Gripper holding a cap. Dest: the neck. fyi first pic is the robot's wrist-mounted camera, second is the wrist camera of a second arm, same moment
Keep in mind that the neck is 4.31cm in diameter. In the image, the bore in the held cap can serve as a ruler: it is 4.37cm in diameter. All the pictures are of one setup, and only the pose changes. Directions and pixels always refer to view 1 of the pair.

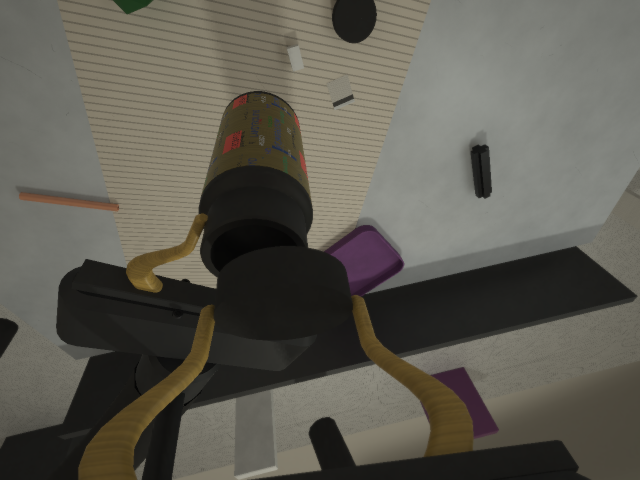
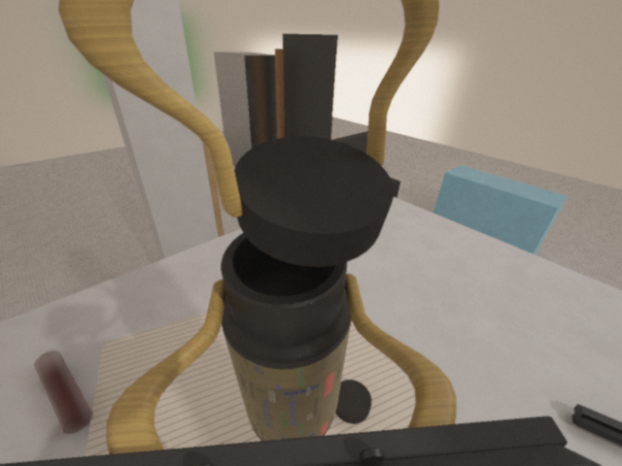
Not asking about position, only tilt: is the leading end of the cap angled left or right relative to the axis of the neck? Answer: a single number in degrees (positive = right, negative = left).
-1
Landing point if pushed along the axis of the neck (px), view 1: (282, 254)
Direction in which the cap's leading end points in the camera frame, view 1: [-0.11, -0.80, 0.59]

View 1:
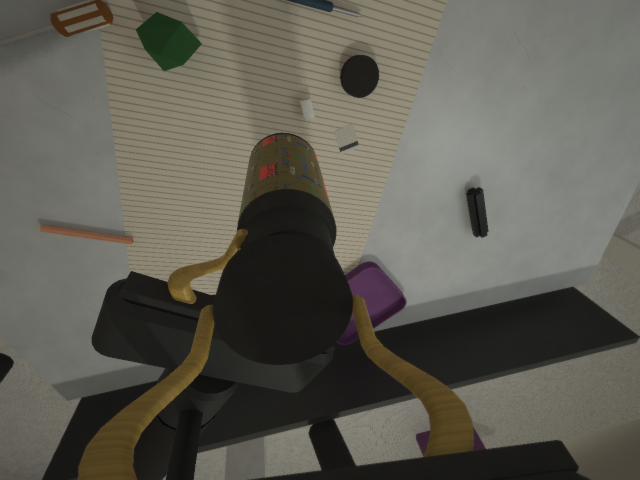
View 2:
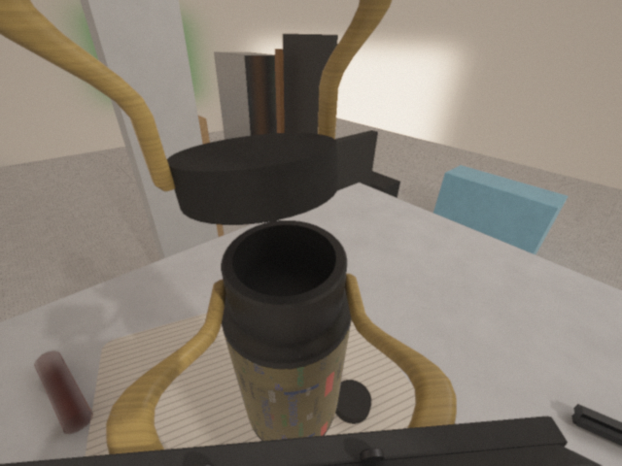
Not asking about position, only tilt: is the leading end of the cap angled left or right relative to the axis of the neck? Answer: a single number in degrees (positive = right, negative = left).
-2
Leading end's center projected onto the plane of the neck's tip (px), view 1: (282, 254)
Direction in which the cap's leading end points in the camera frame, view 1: [-0.15, -0.40, 0.90]

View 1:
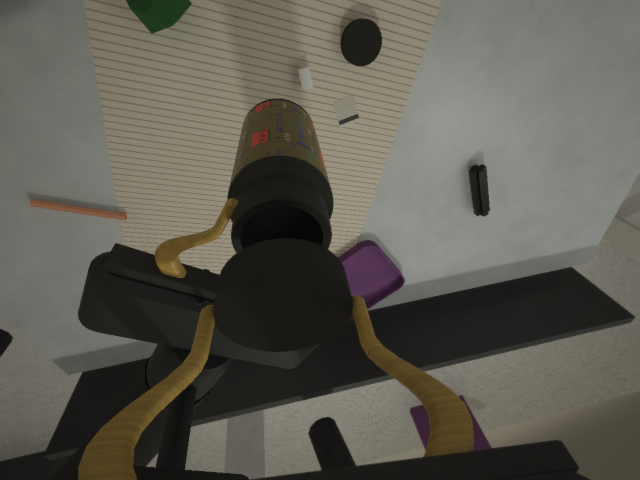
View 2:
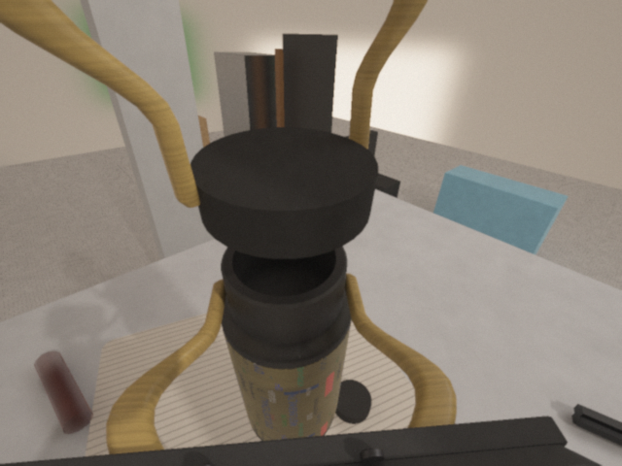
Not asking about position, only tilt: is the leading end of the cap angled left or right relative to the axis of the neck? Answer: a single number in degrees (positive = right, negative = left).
-1
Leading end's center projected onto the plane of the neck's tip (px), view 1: (282, 245)
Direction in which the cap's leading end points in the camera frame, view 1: [-0.12, -0.65, 0.75]

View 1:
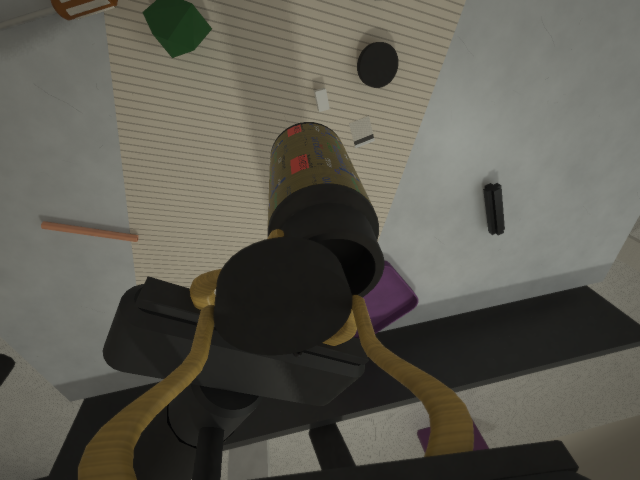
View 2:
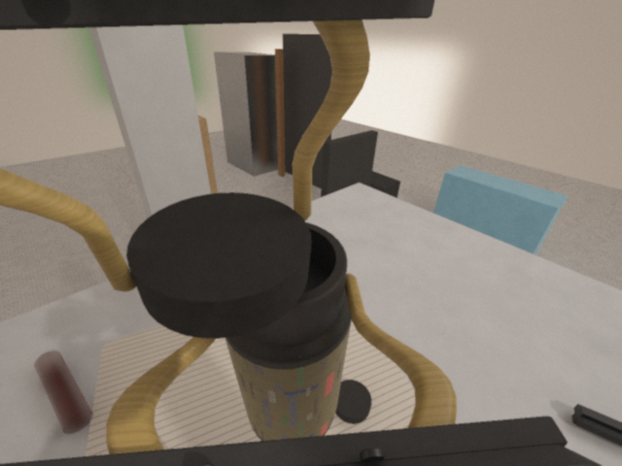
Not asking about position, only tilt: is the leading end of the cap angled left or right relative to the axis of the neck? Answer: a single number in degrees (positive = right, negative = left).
-4
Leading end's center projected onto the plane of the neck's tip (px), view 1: (282, 278)
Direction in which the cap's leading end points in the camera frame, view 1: [-0.19, -0.60, 0.78]

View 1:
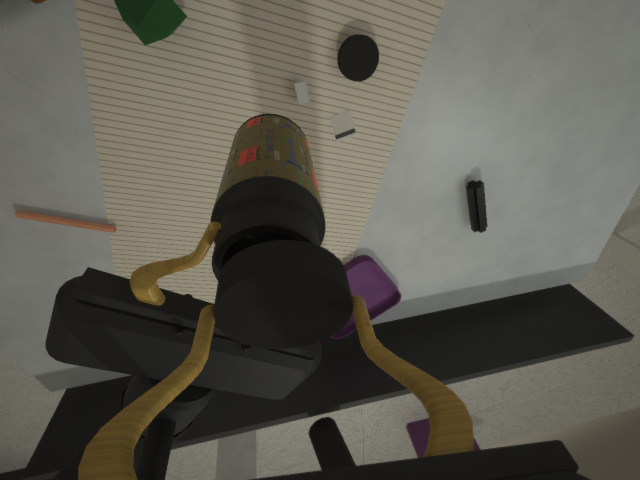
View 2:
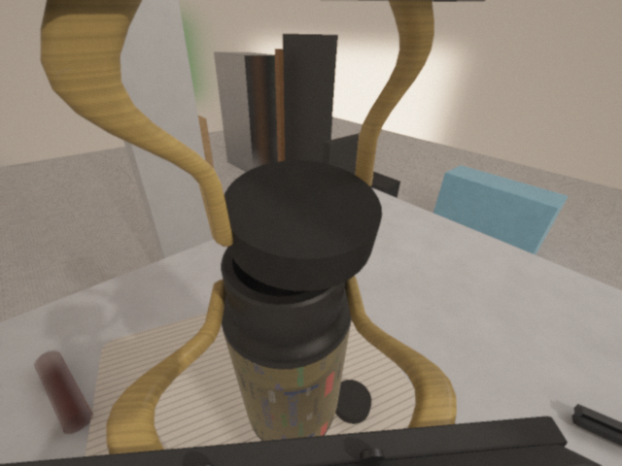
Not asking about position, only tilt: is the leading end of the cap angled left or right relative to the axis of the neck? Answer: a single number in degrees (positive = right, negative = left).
0
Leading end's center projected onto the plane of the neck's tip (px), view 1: (283, 269)
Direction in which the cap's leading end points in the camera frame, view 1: [-0.11, -0.69, 0.72]

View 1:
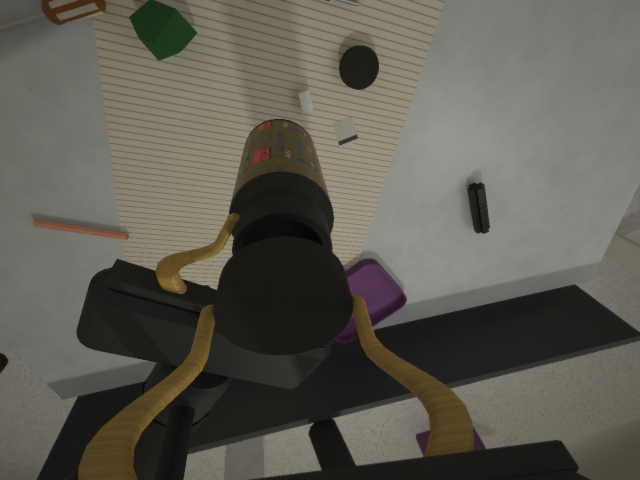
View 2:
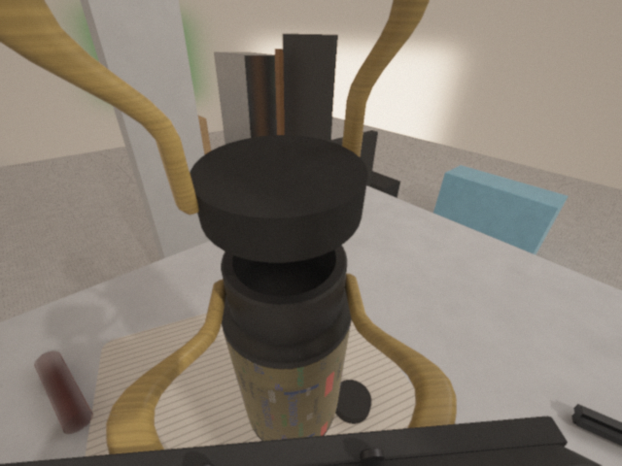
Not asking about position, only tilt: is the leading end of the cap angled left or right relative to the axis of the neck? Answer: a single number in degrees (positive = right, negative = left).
0
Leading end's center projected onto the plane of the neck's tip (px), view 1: (283, 254)
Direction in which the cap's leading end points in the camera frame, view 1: [-0.11, -0.59, 0.80]
